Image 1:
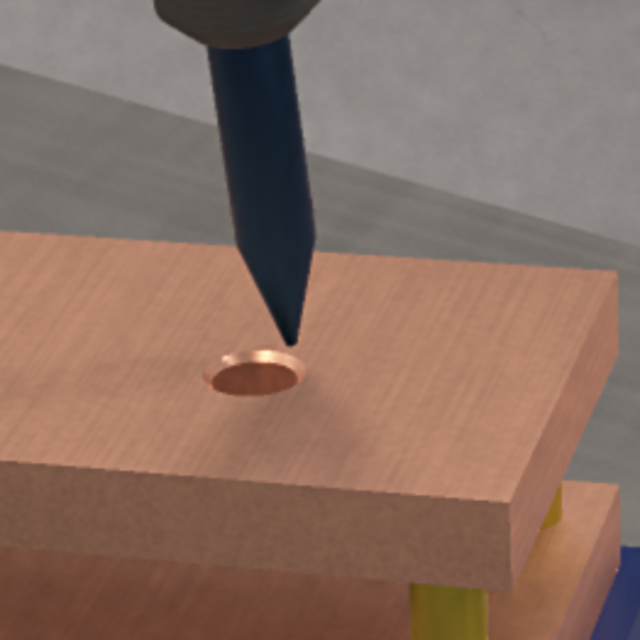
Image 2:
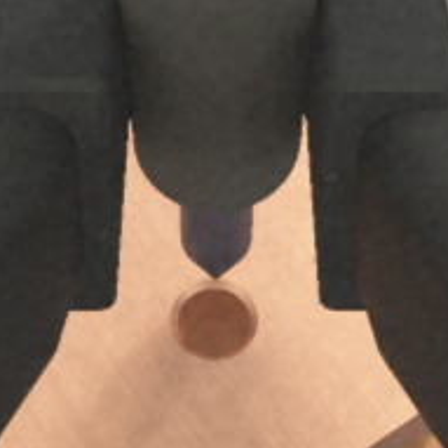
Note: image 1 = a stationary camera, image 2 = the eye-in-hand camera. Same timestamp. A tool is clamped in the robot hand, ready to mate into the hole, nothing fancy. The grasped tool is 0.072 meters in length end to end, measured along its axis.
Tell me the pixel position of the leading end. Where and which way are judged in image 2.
[215, 274]
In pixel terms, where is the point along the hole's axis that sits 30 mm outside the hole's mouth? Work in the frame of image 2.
[211, 111]
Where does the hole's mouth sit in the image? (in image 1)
[254, 373]
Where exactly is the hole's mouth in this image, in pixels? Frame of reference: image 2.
[214, 319]
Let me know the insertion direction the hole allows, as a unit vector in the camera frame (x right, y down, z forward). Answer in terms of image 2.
[0.00, 0.62, 0.78]
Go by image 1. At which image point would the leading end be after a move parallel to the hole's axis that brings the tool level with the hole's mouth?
[292, 358]
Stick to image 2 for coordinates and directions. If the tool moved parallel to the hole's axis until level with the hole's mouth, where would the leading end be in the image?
[215, 280]
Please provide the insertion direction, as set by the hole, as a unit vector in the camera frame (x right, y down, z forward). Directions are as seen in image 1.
[0.07, 0.88, 0.48]
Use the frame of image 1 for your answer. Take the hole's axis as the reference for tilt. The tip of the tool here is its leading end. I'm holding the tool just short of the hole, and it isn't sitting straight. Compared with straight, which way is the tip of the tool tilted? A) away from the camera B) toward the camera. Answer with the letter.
A
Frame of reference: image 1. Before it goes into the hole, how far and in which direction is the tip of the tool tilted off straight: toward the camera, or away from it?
4° away from the camera
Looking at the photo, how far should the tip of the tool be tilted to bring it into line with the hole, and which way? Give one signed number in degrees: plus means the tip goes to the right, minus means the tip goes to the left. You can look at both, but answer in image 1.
-4°
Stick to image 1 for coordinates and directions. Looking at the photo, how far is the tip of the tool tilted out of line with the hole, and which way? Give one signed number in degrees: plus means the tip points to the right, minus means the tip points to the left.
4°
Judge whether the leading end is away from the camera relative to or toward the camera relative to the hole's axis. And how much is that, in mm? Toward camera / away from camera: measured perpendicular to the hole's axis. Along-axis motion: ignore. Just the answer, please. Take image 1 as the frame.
away, 2.0 mm
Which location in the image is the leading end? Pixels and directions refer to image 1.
[291, 343]
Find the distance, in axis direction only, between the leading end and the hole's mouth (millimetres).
1.1 mm
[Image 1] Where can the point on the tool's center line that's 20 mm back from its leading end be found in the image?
[252, 74]
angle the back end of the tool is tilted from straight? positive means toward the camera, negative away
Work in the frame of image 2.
+6°
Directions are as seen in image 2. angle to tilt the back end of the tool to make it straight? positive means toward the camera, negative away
-6°
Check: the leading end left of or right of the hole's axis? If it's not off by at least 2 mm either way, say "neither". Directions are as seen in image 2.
neither
